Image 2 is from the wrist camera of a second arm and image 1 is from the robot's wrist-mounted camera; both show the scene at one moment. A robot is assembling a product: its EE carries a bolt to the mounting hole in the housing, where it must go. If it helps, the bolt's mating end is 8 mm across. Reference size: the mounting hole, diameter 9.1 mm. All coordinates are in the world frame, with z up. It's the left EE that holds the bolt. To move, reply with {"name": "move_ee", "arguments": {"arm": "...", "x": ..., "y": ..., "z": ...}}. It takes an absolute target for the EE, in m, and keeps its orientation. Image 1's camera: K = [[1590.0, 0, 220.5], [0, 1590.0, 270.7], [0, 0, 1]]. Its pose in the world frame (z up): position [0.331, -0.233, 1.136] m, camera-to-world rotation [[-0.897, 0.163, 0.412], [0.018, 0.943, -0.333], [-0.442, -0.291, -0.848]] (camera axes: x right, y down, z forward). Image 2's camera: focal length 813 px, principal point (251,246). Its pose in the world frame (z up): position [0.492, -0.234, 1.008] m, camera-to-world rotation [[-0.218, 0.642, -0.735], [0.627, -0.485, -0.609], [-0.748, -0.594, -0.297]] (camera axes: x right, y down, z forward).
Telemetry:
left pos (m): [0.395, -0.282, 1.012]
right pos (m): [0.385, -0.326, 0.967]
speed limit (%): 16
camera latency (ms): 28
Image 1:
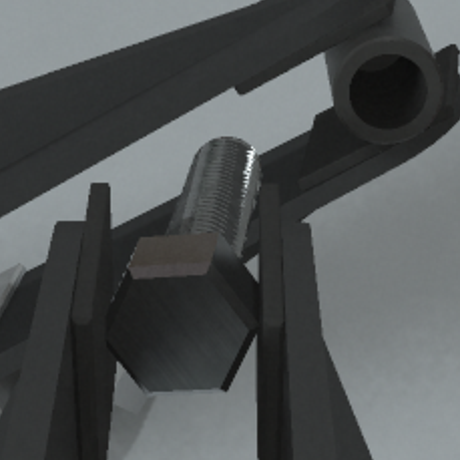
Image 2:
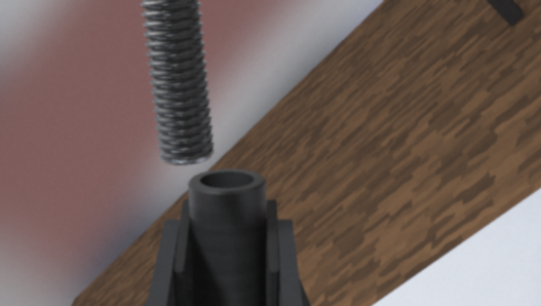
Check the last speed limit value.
16%
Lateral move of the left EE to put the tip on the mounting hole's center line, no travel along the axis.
{"name": "move_ee", "arguments": {"arm": "left", "x": 0.376, "y": -0.286, "z": 1.008}}
